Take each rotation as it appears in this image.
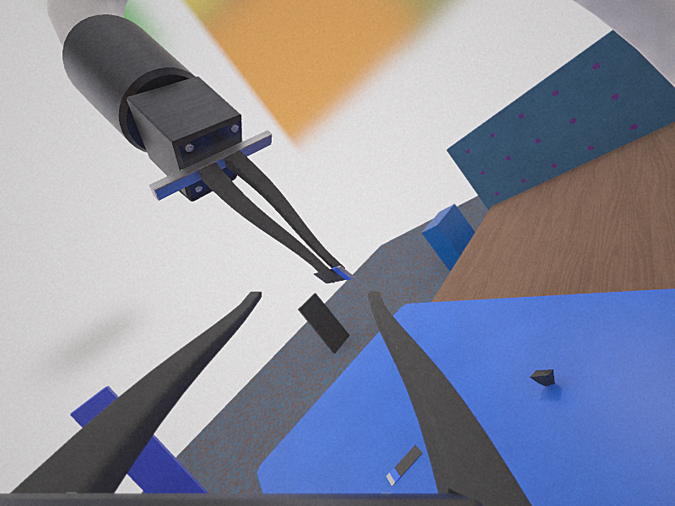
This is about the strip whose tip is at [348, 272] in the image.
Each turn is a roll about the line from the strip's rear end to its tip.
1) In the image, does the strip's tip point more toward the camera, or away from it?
toward
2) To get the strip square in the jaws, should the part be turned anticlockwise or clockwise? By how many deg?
clockwise, 18 degrees
